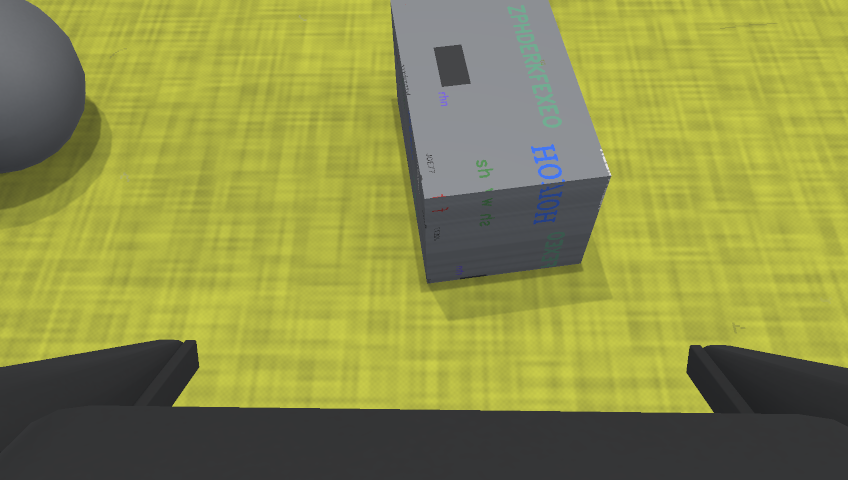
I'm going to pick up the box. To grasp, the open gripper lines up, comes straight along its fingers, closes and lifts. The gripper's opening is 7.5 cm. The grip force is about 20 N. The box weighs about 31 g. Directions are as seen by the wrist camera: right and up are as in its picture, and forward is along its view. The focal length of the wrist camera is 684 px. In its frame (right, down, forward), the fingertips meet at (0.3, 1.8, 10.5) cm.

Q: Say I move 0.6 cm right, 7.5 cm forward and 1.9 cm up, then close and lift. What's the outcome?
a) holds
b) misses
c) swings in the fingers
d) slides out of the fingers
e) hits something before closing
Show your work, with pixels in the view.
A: Open fingertips: (316, 233) and (601, 234)
Their height above the table: 1.6 cm
Way in: clear.
The fingers overlap it by 0.9 cm from their tips.
Width at the pads: 4.3 cm
Once gripped, the pads press on it head-on.
Weight: about 31 g
Center of mass: (485, 131)
The pads can hold that.
Answer: a
